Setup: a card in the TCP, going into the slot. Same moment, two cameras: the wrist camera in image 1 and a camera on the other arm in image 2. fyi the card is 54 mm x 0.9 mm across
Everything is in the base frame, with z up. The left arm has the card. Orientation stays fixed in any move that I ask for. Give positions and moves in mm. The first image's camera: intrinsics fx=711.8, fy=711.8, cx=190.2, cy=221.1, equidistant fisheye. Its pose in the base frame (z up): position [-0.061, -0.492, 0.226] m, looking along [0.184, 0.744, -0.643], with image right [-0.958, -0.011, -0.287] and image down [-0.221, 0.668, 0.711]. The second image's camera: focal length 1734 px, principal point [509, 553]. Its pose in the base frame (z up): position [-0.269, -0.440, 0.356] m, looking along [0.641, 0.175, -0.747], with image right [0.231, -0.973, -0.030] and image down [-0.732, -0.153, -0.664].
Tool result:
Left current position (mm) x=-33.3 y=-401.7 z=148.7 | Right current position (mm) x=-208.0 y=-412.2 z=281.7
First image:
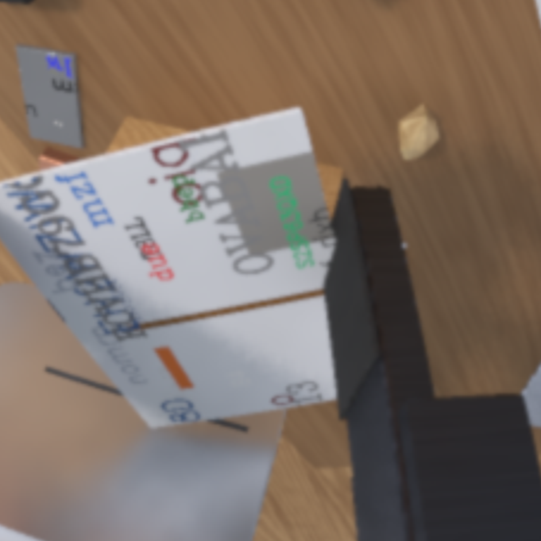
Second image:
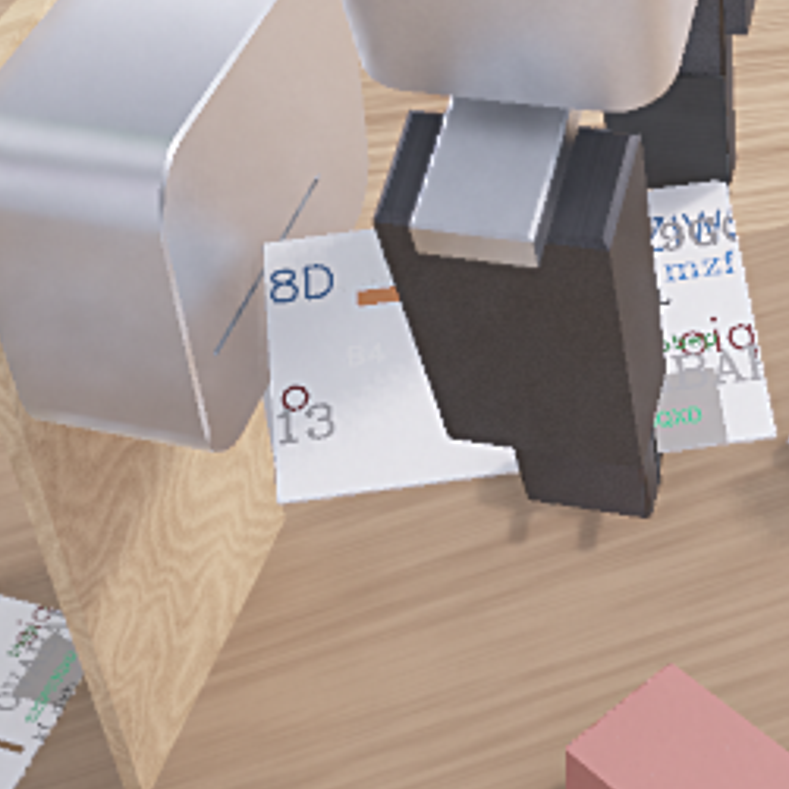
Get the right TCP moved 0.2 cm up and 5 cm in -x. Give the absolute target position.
x=-258.0 y=-412.2 z=283.7
